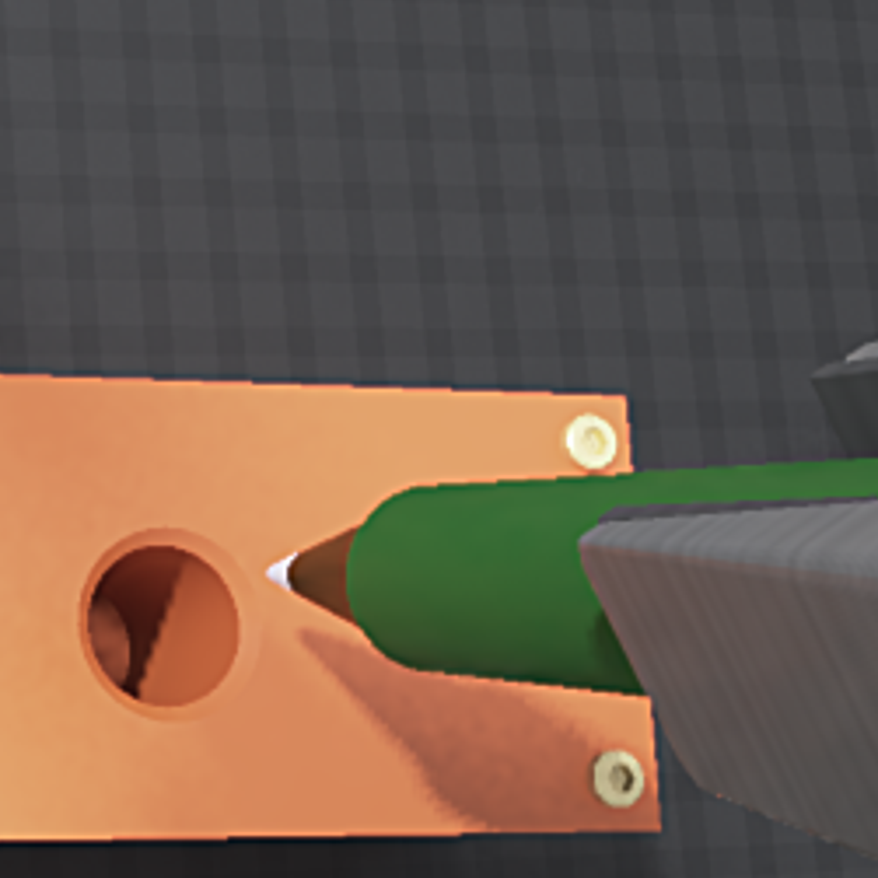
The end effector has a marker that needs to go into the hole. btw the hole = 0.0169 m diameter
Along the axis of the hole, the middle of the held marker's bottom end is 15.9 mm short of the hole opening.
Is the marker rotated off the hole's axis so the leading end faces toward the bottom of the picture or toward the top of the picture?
Up
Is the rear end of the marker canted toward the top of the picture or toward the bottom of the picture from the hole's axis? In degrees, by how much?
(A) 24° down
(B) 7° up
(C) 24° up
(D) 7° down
D
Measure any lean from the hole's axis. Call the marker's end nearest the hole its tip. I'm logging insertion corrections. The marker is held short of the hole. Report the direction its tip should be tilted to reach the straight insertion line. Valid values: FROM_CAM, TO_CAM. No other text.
TO_CAM
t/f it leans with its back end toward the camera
true
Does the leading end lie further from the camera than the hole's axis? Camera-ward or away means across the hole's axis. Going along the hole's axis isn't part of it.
Yes
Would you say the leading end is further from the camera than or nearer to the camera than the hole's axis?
Further
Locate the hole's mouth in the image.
(170, 624)
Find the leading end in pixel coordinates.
(274, 573)
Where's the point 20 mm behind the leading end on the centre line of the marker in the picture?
(376, 576)
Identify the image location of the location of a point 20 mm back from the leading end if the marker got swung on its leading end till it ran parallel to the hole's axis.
(378, 545)
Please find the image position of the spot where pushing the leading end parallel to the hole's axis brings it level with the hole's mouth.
(205, 591)
